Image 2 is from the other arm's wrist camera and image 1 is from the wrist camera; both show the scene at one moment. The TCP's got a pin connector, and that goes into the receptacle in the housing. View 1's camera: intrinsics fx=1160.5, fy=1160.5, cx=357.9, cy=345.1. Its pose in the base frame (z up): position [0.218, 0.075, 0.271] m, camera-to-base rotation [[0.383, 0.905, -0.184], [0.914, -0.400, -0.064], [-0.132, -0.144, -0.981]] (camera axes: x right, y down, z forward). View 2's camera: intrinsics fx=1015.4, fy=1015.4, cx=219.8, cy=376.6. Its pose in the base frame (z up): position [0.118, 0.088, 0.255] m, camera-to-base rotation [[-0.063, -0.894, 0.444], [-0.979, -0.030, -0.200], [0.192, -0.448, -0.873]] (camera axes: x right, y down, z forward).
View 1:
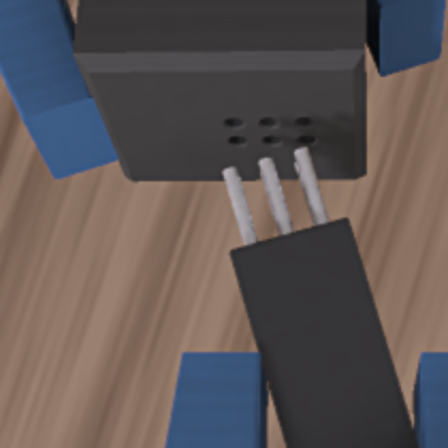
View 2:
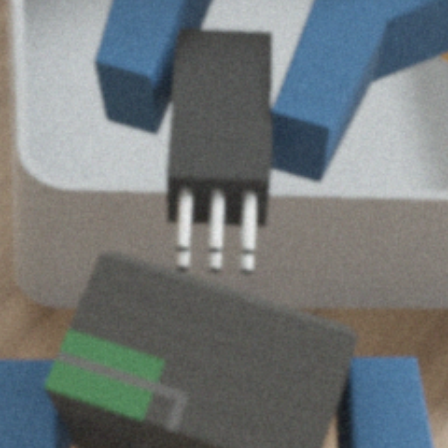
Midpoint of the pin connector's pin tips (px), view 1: [266, 165]
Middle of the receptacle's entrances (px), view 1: [270, 132]
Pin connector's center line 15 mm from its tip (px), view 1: [310, 313]
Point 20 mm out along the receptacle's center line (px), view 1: [266, 317]
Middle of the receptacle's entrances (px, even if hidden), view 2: [197, 318]
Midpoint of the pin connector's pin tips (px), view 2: [214, 260]
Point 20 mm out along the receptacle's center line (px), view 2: [254, 167]
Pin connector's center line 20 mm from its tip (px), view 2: [221, 124]
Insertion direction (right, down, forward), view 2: [-0.32, 0.90, -0.30]
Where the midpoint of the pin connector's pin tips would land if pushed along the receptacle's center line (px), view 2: [197, 306]
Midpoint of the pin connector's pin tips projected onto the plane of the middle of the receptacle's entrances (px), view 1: [267, 114]
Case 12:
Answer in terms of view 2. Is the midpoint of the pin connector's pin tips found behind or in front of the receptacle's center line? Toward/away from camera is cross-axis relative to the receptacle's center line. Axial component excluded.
In front
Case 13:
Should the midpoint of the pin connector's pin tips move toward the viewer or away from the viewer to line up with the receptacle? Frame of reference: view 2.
Away
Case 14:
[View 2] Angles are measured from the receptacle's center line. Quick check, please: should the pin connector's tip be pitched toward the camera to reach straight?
No
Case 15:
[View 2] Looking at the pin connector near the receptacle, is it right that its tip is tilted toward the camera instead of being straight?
Yes
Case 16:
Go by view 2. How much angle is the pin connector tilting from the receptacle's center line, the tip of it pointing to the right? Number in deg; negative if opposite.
14.5
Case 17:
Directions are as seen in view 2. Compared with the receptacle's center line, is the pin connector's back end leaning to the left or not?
Yes
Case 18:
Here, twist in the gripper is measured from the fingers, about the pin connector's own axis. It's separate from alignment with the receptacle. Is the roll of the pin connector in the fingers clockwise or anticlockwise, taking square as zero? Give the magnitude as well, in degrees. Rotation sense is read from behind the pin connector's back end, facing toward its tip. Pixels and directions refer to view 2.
1.8° clockwise
